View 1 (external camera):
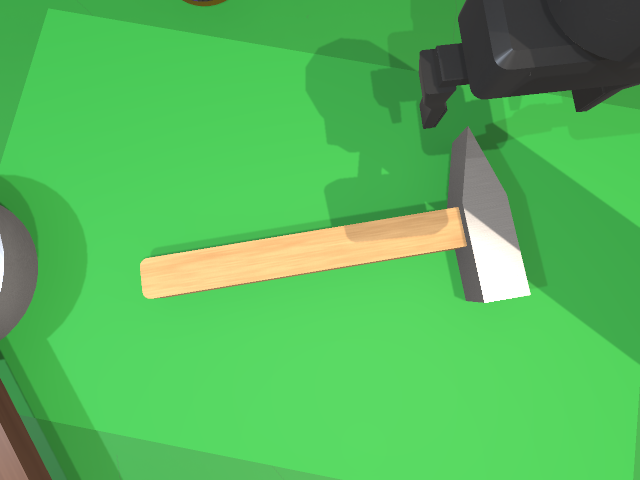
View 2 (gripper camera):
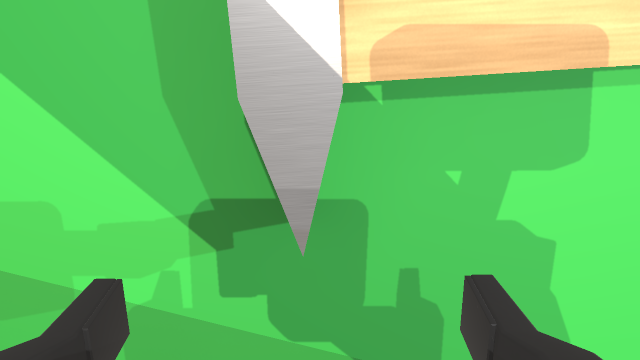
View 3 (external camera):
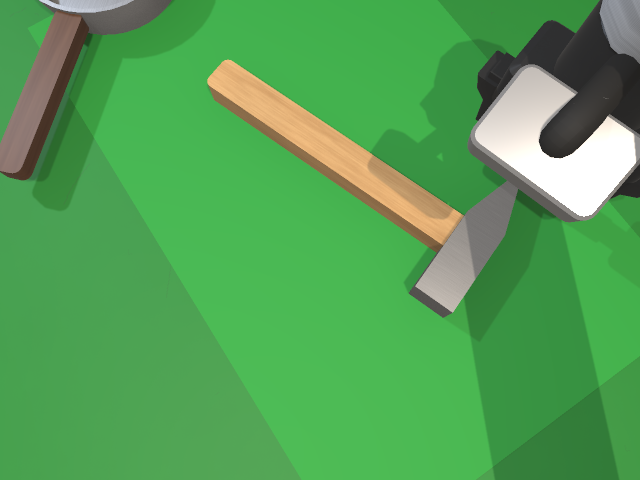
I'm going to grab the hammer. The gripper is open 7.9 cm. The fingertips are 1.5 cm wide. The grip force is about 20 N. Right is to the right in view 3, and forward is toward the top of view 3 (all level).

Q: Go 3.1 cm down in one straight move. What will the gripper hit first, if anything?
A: Nothing
